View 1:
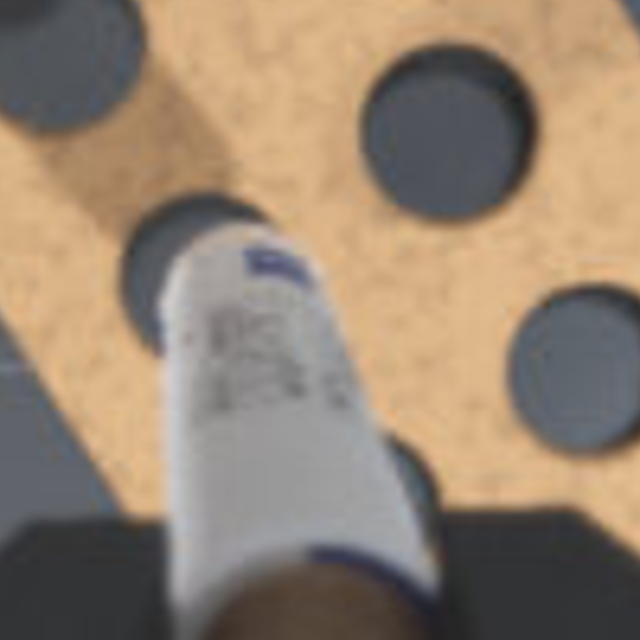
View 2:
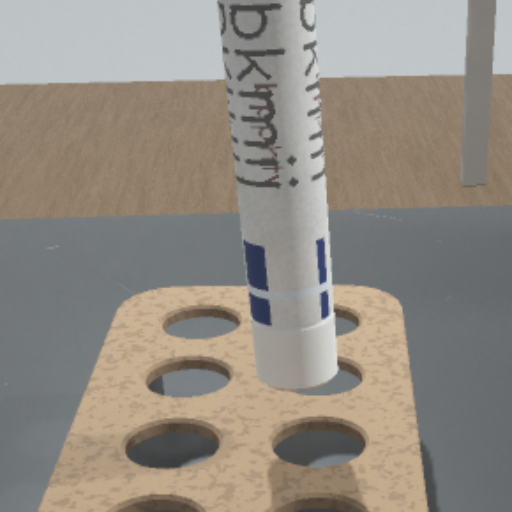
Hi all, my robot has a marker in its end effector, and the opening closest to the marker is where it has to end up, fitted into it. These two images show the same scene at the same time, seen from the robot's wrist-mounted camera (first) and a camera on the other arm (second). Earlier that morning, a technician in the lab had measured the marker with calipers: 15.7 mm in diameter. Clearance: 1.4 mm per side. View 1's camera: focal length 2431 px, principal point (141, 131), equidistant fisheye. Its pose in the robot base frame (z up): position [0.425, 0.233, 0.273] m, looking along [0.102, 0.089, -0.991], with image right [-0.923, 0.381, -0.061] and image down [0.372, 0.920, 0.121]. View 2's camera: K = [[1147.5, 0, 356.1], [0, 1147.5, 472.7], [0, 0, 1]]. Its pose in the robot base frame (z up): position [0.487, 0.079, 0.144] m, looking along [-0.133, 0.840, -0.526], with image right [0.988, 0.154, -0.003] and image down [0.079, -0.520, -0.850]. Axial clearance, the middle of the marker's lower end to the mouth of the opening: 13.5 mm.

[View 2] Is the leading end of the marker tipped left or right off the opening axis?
Right
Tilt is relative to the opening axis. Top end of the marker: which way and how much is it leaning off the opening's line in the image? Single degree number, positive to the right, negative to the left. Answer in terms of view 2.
-3°
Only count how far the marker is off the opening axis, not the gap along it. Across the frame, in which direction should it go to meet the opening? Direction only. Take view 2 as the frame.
right
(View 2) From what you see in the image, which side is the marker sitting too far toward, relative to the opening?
The left
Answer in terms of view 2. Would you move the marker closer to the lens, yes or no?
Yes
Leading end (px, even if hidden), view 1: (245, 302)
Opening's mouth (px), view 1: (207, 282)
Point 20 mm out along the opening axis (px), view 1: (199, 320)
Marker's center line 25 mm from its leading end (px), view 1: (255, 356)
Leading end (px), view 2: (297, 375)
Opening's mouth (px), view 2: (318, 440)
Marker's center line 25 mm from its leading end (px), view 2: (287, 251)
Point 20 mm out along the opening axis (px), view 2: (316, 348)
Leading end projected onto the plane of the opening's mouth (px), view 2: (299, 436)
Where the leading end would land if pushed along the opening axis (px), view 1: (247, 277)
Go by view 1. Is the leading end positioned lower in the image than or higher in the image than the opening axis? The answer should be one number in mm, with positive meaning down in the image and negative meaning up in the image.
-1
